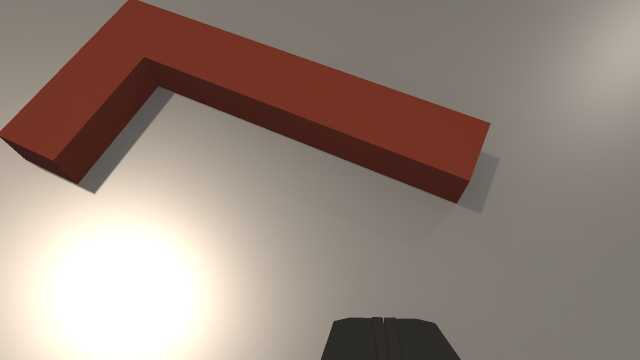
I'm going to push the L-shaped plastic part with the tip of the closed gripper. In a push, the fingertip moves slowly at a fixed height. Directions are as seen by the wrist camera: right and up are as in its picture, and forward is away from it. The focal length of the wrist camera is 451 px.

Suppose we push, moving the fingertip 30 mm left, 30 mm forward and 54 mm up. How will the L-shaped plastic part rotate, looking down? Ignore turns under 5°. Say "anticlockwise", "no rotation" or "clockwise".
anticlockwise

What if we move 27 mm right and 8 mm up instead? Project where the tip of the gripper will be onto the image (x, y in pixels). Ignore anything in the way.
(528, 285)
